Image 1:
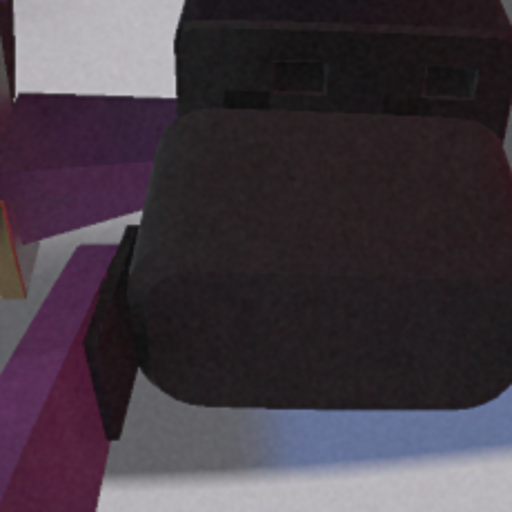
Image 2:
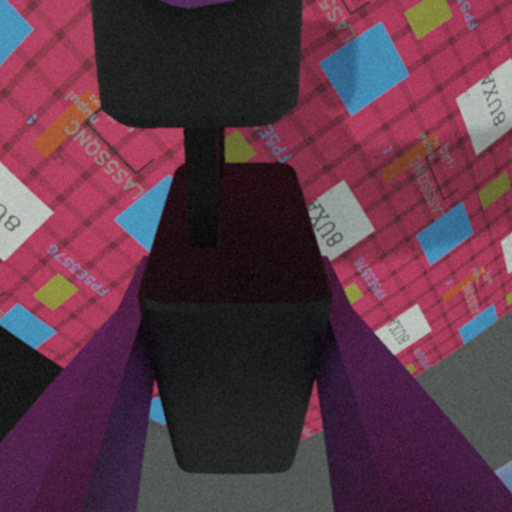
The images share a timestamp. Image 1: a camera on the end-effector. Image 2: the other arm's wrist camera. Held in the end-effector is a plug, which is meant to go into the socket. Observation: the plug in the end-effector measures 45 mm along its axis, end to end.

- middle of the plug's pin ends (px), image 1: (326, 104)
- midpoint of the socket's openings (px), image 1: (375, 80)
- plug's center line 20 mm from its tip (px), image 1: (330, 192)
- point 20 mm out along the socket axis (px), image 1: (387, 162)
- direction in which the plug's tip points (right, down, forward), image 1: [-0.05, -0.61, 0.79]
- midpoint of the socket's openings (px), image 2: (207, 202)
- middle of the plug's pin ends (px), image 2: (210, 198)
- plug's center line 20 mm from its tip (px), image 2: (207, 83)
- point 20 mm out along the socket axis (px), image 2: (203, 101)
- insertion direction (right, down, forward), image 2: [0.00, 0.85, 0.53]
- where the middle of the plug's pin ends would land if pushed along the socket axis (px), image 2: (211, 222)
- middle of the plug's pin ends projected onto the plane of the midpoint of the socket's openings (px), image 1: (325, 86)

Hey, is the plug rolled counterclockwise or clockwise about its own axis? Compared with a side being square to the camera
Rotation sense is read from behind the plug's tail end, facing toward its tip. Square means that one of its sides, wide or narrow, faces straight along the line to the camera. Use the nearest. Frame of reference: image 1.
clockwise

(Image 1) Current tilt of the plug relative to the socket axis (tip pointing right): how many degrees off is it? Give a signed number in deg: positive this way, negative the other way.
0

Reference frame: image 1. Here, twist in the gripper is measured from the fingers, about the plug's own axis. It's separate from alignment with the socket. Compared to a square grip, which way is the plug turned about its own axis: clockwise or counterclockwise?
clockwise

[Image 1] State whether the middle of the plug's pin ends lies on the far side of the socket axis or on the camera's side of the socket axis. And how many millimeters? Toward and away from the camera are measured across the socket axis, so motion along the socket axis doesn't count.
0.2 mm to the far side

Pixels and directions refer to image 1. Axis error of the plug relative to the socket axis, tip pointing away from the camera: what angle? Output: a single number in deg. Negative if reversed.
0
